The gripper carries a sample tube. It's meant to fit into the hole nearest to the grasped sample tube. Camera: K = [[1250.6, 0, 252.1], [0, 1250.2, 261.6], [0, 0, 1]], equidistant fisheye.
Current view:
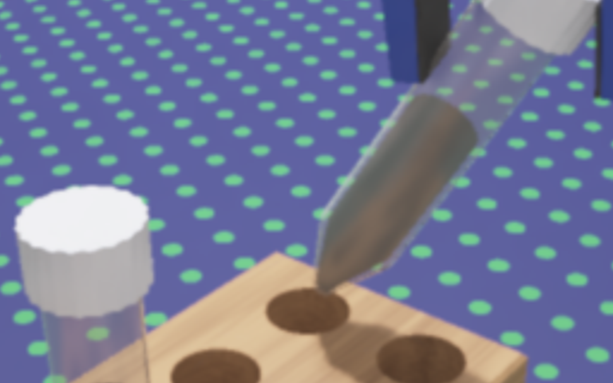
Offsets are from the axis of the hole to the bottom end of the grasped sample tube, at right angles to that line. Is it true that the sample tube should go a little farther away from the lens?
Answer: Yes

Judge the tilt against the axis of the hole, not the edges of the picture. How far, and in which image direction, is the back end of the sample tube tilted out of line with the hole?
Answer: 28.6° to the right

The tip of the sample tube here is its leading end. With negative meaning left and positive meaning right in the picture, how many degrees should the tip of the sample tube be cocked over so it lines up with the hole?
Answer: 28.6°

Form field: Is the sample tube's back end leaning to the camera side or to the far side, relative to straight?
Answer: The back end leans 11.3° to the camera side.

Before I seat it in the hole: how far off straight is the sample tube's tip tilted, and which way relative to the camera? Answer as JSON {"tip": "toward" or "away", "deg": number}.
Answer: {"tip": "away", "deg": 11.3}

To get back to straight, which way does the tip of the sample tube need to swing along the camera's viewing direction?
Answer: Toward the camera

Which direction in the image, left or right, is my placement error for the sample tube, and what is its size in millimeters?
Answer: Right, 3.3 mm

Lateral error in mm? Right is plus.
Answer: 3.3 mm

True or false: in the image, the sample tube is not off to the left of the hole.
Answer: True
